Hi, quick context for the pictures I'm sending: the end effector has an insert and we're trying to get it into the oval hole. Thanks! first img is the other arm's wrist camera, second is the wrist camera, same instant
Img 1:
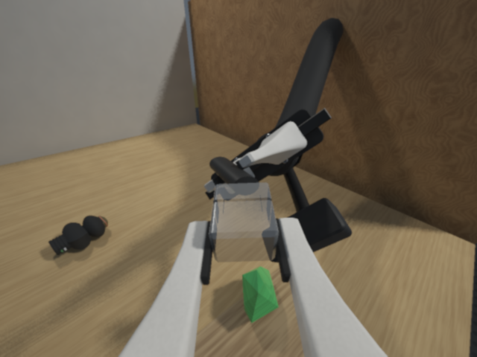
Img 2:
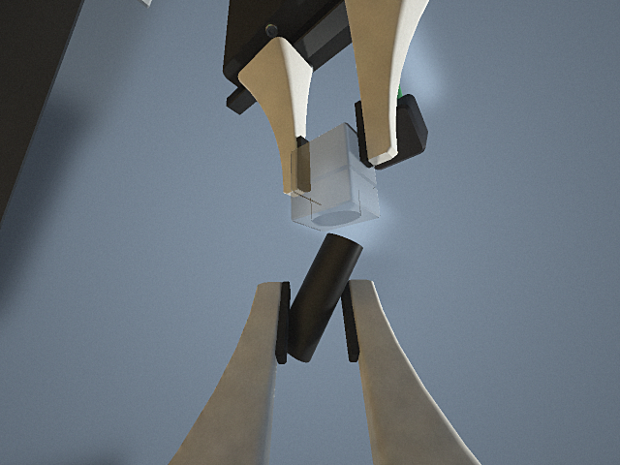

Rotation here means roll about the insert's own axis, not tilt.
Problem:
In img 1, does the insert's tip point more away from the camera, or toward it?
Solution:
Toward
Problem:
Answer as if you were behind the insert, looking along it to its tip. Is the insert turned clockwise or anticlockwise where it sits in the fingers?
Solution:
Clockwise
